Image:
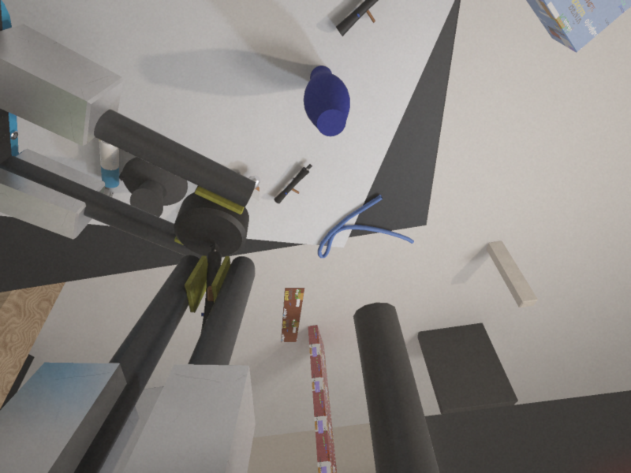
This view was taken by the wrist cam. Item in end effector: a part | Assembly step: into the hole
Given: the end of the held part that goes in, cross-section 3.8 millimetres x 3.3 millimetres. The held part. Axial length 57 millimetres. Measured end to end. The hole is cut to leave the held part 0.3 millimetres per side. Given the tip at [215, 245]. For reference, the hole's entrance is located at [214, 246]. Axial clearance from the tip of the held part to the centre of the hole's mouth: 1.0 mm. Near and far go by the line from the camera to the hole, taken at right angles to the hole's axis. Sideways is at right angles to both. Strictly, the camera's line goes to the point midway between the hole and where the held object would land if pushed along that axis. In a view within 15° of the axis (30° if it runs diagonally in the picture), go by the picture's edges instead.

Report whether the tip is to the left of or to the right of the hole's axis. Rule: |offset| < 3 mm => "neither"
neither

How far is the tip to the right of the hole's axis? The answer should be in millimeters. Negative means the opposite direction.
+0.4

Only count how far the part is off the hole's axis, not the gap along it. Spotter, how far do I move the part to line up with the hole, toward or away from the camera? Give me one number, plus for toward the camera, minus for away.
-2.2 mm

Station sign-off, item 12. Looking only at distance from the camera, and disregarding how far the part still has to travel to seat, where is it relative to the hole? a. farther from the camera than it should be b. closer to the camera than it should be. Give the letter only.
b

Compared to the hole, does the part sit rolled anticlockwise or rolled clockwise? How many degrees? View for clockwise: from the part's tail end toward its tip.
Can't tell exactly from this view: somewhere between 14° clockwise and 36° anticlockwise. A closer look or another angle would help.

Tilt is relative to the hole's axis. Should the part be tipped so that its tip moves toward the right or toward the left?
Its tip should move toward the right.

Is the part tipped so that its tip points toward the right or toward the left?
Its tip points toward the left.
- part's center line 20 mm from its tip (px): [213, 276]
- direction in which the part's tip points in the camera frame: [-0.14, -0.74, 0.66]
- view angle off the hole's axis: 50°
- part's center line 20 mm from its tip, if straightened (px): [208, 275]
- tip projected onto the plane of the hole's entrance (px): [215, 243]
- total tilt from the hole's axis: 6°
